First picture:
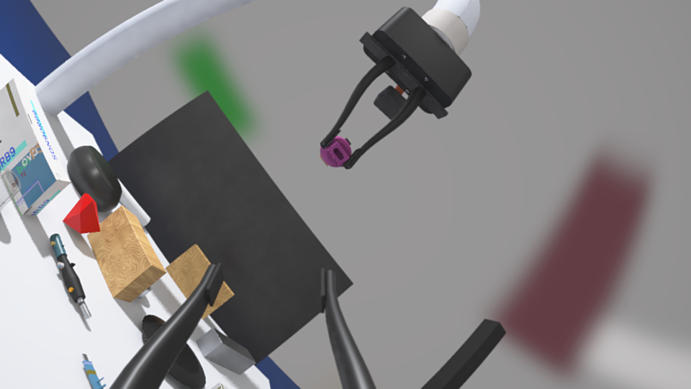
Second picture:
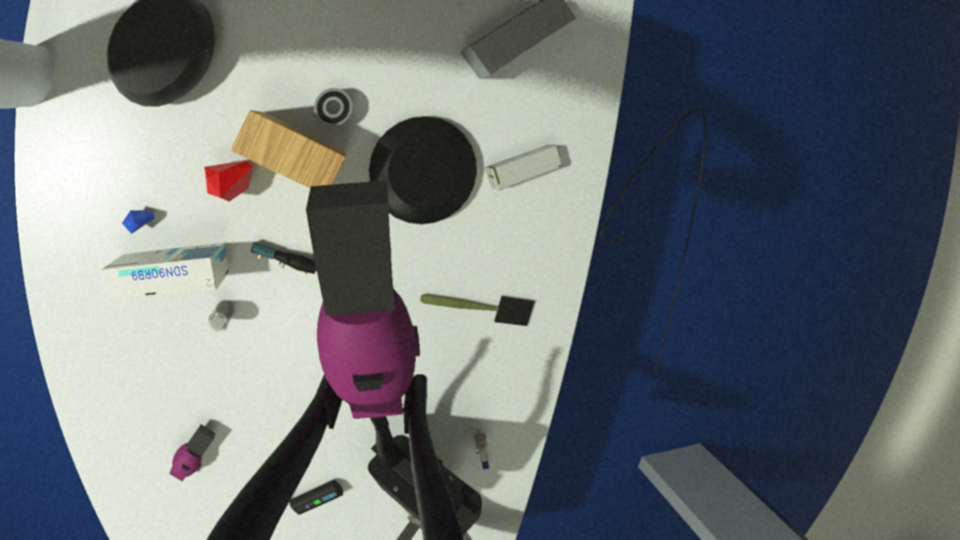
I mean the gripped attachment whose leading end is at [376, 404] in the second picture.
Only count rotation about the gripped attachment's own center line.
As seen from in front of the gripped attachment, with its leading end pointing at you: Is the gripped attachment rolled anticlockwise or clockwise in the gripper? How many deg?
Clockwise, 10.1°

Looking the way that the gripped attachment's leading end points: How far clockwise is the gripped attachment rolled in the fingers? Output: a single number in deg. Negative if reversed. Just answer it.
-10.1

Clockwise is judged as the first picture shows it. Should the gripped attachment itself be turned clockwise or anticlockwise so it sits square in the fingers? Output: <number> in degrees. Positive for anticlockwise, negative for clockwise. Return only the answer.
10.1

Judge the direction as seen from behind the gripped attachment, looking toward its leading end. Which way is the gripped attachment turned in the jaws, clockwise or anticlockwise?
Anticlockwise
